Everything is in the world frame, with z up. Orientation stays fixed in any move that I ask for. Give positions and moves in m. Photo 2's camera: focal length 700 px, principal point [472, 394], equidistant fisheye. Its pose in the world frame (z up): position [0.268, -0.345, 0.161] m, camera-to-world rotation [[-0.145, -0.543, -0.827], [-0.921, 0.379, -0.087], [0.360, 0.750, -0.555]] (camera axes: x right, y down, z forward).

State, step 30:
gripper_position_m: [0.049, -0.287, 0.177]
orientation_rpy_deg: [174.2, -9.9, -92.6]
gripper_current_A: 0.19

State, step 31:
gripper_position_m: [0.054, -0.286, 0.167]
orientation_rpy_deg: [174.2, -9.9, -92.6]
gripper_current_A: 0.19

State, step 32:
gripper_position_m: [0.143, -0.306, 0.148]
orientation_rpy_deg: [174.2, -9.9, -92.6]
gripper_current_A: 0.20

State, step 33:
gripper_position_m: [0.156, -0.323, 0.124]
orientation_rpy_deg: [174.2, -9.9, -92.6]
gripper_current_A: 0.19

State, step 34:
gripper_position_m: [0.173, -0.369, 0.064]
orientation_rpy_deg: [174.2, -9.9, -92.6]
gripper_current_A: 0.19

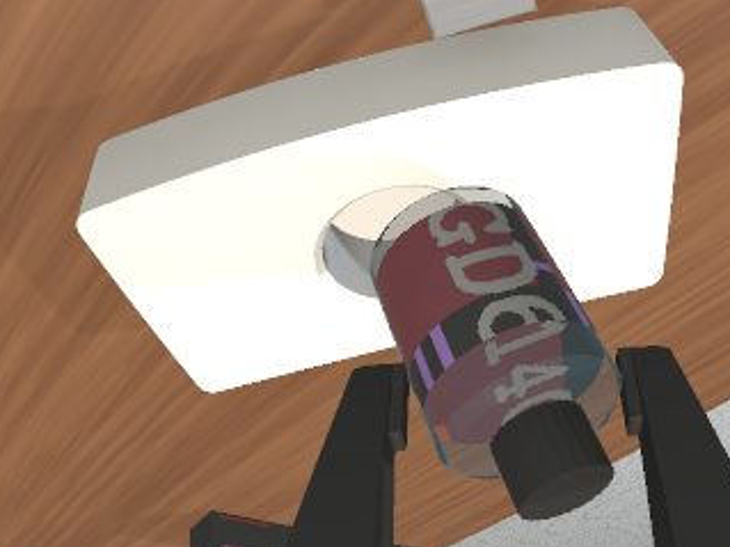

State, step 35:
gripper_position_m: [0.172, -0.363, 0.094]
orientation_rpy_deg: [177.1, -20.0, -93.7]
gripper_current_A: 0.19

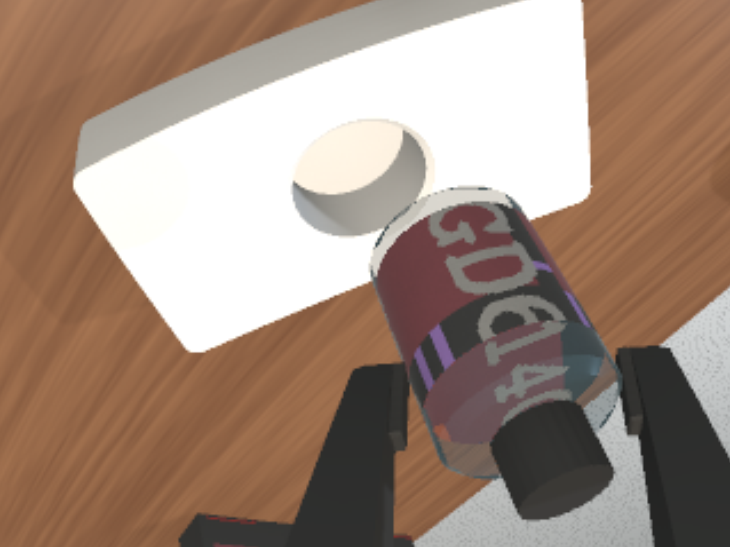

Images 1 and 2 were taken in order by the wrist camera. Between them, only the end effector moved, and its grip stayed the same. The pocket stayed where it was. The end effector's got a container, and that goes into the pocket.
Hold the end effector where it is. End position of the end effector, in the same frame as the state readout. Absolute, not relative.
[0.172, -0.363, 0.094]
